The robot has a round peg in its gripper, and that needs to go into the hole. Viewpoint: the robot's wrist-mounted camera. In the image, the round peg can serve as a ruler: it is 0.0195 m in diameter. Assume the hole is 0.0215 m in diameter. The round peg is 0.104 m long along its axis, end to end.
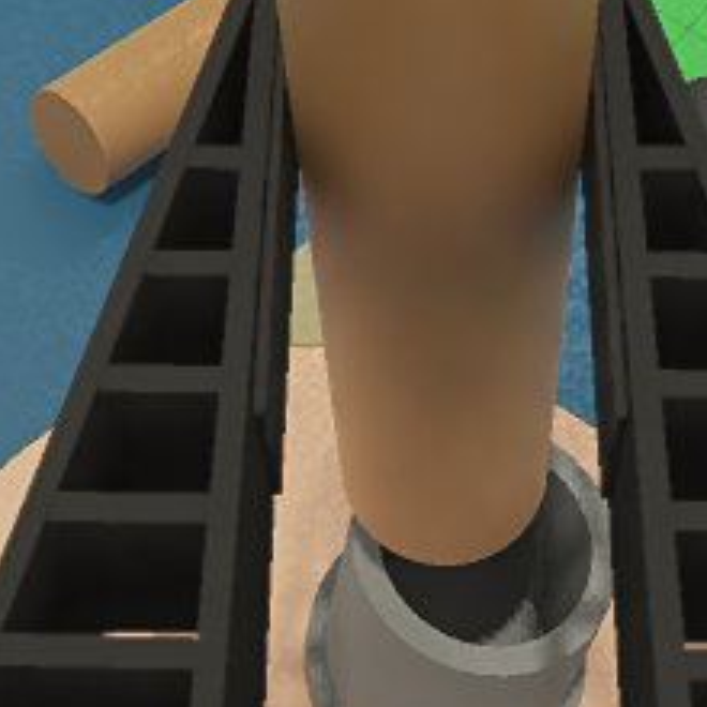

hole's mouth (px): [485, 539]
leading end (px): [443, 461]
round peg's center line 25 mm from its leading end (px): [441, 346]
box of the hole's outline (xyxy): [378, 440, 592, 646]
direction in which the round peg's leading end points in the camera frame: [0.06, 0.61, 0.79]
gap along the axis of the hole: 0.013 m
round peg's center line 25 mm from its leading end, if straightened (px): [485, 320]
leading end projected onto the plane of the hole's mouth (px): [425, 521]
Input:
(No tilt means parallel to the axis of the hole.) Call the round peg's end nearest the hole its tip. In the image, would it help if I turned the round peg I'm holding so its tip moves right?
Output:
No
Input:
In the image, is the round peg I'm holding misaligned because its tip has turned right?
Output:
Yes
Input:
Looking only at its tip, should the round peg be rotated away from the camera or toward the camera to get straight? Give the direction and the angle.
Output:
Toward the camera, 8°
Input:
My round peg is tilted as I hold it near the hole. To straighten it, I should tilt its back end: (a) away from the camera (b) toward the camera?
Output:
a
